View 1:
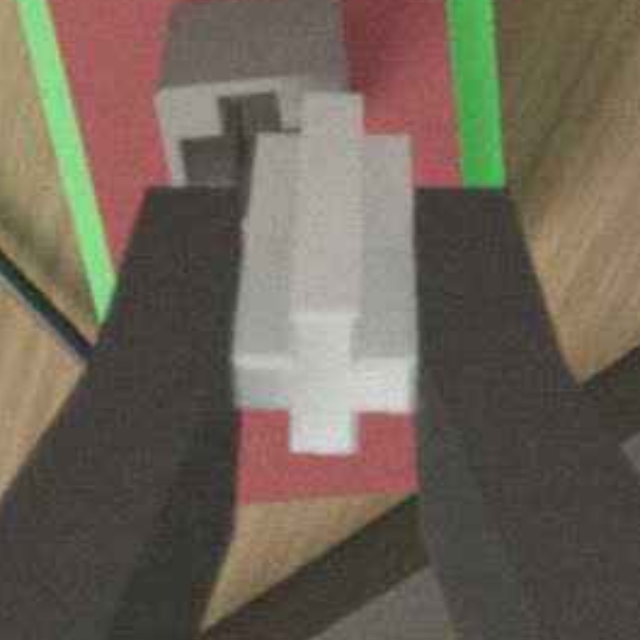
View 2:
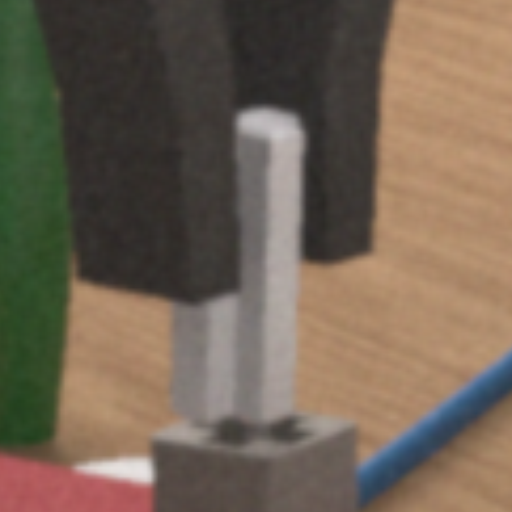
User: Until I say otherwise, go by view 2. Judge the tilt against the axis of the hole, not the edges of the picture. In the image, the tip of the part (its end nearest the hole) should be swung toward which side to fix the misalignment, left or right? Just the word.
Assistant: right

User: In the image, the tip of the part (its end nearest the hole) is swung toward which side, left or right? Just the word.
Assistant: left

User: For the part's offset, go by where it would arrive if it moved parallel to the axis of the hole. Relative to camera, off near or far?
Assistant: Near

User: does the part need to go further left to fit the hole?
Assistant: no

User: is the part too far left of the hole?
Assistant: yes

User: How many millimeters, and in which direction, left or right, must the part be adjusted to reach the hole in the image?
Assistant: 2 mm, right
